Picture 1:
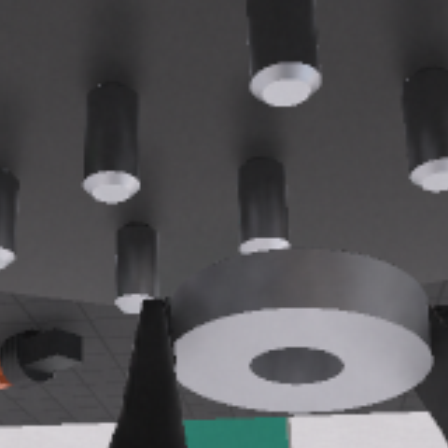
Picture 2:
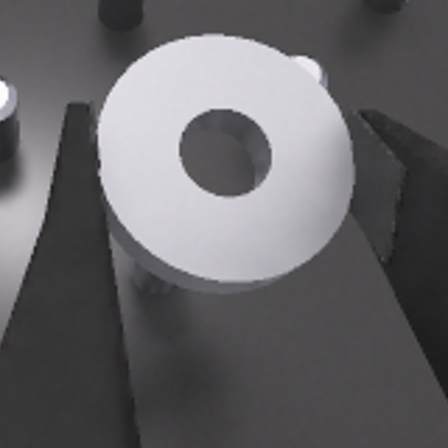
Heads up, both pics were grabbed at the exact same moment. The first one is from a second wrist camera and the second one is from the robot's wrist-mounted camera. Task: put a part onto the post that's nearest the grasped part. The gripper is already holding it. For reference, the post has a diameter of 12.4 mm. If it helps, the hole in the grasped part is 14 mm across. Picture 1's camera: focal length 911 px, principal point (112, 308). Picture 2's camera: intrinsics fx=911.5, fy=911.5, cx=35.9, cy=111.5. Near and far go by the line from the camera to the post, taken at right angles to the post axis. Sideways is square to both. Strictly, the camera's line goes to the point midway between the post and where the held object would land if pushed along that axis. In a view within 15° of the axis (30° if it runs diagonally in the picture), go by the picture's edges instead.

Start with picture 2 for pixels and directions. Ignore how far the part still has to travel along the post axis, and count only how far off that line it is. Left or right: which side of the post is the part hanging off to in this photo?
right
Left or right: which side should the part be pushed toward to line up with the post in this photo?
left
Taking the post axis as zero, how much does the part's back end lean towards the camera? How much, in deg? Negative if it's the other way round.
4
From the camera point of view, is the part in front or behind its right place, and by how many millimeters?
In front, 4.3 mm
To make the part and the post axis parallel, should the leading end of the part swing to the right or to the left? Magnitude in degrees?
Right, 5°
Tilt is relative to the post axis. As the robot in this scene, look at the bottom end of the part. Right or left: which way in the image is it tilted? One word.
left
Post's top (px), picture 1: (286, 93)
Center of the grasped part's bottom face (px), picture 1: (295, 311)
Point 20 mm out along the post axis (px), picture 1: (292, 192)
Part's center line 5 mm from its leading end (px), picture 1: (295, 340)
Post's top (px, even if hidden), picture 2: (167, 232)
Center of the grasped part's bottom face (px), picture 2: (211, 171)
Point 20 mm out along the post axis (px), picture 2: (179, 195)
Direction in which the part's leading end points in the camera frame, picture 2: [-0.05, 0.37, 0.93]
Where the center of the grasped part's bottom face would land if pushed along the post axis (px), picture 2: (177, 257)
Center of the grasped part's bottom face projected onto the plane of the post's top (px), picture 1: (280, 75)
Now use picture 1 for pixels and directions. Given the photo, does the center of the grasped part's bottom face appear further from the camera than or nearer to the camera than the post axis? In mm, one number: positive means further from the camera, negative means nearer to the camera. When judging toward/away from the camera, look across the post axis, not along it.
-5.6
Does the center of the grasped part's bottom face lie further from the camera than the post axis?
No
